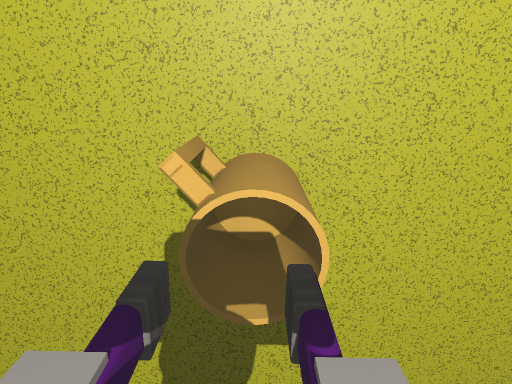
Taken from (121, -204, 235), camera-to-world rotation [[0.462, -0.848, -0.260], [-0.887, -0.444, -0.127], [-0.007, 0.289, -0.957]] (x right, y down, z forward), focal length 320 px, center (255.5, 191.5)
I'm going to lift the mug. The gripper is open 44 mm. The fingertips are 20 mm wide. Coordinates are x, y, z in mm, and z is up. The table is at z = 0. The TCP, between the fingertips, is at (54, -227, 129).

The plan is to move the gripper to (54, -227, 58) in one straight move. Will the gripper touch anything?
Yes

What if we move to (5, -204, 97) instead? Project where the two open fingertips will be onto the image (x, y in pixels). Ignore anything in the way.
(107, 307) and (194, 309)

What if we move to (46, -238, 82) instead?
(207, 257) and (290, 258)

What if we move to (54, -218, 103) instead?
(168, 247) and (265, 249)
